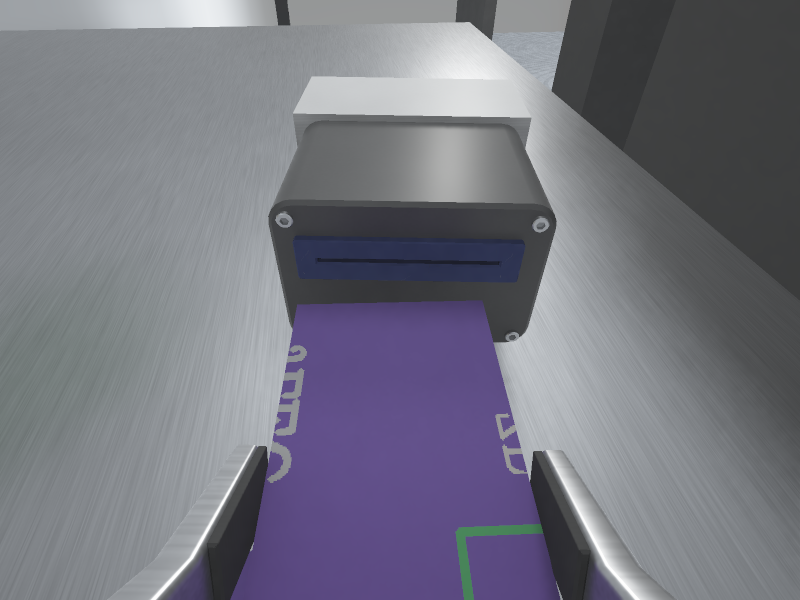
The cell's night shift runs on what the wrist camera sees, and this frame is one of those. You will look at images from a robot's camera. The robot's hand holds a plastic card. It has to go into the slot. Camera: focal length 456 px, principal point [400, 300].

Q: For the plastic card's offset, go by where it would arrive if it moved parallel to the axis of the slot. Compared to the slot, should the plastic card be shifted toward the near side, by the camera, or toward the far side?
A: Toward the near side, 7 mm.

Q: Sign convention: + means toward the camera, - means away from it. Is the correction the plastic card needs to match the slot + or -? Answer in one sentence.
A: The correction is +.

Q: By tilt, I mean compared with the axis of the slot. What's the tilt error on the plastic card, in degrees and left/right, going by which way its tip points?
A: 3° left

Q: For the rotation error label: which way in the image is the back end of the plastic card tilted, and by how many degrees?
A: Right, 3°

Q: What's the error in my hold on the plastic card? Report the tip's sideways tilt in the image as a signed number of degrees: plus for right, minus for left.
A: -3°

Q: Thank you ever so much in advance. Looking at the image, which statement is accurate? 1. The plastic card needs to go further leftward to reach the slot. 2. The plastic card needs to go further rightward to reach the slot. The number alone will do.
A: 2

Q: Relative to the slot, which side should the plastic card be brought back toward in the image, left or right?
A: Right

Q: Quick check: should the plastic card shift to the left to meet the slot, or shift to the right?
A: It should shift to the right.
